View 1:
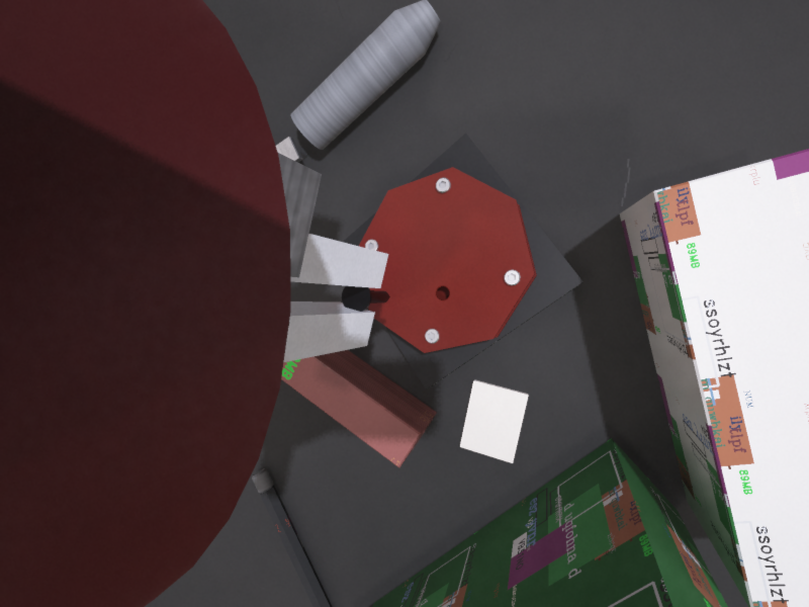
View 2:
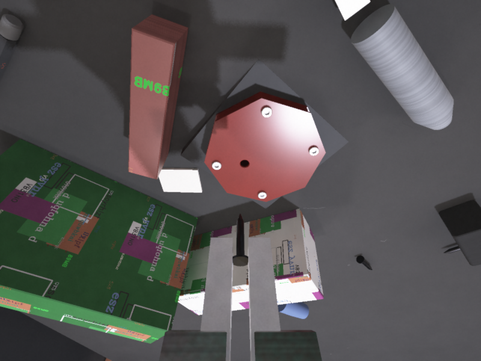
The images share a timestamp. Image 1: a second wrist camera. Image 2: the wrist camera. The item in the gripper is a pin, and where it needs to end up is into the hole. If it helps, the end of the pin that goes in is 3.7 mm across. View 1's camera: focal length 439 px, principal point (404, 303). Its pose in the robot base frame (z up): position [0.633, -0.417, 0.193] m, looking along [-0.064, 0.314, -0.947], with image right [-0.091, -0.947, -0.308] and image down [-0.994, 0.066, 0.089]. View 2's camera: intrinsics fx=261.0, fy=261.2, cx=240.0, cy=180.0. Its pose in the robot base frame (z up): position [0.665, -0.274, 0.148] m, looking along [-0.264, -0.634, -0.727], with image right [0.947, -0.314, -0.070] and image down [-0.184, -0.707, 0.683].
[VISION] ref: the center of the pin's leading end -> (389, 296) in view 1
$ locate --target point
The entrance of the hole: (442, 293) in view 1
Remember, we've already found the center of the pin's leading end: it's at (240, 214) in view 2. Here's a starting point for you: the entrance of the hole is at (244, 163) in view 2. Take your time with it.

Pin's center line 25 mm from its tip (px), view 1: (357, 297)
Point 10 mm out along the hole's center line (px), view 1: (434, 292)
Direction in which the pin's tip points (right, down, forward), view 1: [0.30, -0.02, 0.96]
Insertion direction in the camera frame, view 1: [0.37, 0.00, 0.93]
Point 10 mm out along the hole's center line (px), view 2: (244, 173)
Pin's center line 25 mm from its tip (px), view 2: (240, 258)
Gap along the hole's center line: 47.6 mm
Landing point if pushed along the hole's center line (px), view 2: (240, 160)
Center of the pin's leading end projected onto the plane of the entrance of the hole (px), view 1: (435, 298)
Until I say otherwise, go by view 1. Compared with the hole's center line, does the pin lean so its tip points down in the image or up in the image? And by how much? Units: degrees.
Up, 1°
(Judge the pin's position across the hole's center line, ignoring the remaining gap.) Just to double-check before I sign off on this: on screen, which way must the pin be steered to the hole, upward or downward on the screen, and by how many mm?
Upward, 2.3 mm
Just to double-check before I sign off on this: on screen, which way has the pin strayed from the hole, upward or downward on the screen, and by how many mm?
Downward, 2.3 mm
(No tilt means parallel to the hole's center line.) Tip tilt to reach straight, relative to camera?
5° toward the camera.
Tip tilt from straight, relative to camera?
5° away from the camera.
